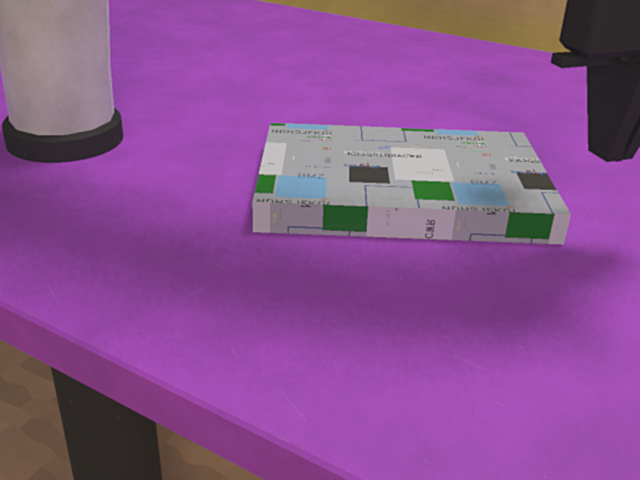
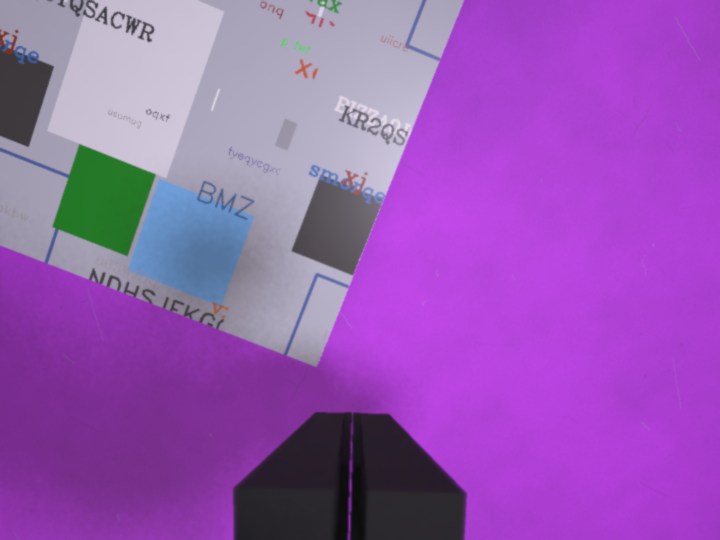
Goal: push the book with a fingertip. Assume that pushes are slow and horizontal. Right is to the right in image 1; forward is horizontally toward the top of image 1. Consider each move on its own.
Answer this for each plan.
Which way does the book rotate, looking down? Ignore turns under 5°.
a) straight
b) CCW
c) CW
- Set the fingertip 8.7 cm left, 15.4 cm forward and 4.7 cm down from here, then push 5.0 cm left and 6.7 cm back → b
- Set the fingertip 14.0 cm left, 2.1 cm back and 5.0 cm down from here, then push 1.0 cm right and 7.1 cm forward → c
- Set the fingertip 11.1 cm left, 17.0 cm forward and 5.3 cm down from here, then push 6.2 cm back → a
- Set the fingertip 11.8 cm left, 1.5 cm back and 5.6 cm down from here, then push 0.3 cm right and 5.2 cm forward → a
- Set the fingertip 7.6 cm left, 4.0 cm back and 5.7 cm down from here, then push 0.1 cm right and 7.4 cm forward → b
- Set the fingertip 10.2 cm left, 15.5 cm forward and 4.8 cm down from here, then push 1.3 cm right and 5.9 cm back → c
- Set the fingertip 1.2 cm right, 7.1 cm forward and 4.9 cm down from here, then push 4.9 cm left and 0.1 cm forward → a
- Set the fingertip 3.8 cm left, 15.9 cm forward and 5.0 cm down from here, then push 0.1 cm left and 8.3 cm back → c
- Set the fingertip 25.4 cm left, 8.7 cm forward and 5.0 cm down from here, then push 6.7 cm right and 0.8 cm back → a
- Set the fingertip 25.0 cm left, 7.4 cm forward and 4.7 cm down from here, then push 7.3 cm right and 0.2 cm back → a
